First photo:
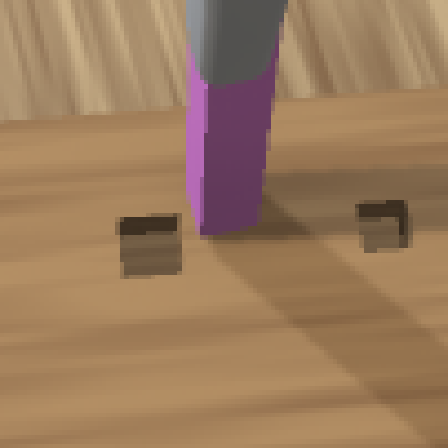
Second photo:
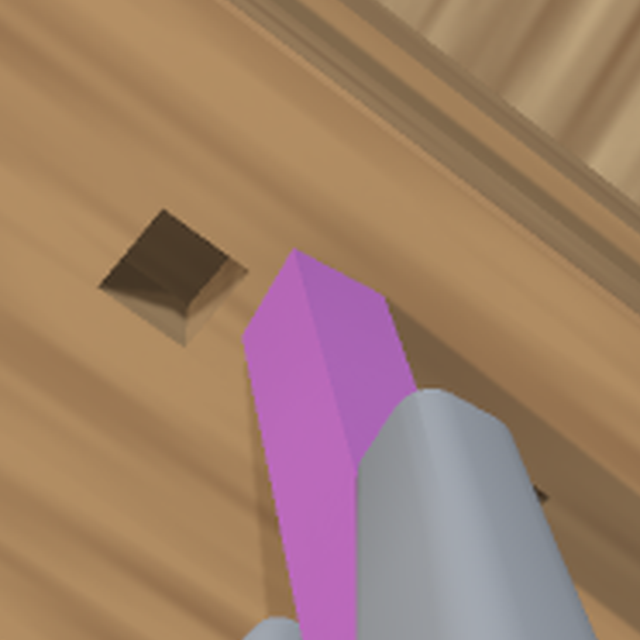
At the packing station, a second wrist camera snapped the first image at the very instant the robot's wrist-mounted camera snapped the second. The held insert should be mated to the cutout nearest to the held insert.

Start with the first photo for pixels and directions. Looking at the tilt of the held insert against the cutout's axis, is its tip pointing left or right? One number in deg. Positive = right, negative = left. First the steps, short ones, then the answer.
Tip at (221, 205)
20 mm back along its center line: (227, 120)
If it were straight, that would be at (230, 144)
The difference has a component of 4.7 px left
At about 9.36 px/mm, that's 4.7 / 9.36 = 0.5 mm
Its back end leans asin(0.5 / 20) = 1° that way, so its tip points right
Final answer: 1

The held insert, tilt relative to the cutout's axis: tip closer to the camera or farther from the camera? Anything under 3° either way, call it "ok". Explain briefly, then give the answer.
Tip at (221, 205)
20 mm back along its center line: (227, 120)
If it were straight, that would be at (230, 144)
The difference has a component of 24.2 px farther from the camera
At about 8.69 px/mm, that's 24.2 / 8.69 = 2.8 mm
Its back end leans asin(2.8 / 20) = 8° that way, so its tip points closer to the camera
Final answer: closer

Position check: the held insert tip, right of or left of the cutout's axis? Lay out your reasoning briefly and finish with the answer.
Tip at (221, 205), cutout at (150, 245)
Gap along the axis ≈ 0.7 mm
Pushed straight in, it lands at (220, 207)
Its miss has a component of 66.6 px right
Scale that way ≈ 8.43 px/mm
Offset = 66.6 / 8.43 = 7.9 mm
Final answer: right

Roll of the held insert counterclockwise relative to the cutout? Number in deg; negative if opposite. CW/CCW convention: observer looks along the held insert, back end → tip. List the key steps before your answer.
Across its tip, its midline runs from (192, 211) to (249, 199)
Matched to the cutout, that would run from (191, 208) to (250, 203)
So it's rolled about 8° counterclockwise
Final answer: 8

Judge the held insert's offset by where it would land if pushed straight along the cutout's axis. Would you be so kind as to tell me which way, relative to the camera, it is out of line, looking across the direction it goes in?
Away from the camera

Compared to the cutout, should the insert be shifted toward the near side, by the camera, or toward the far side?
Toward the near side, 5.5 mm.
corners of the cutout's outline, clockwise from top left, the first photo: (117, 218), (178, 213), (184, 273), (122, 278)
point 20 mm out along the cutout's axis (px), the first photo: (151, 188)
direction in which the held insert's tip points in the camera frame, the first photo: [0.00, 0.56, 0.83]
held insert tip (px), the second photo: (312, 315)
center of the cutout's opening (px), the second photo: (173, 279)
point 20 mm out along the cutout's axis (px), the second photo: (159, 417)
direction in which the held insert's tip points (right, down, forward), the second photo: [-0.13, -0.42, 0.90]
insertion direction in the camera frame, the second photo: [-0.04, -0.52, 0.85]
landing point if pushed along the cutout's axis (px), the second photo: (312, 311)
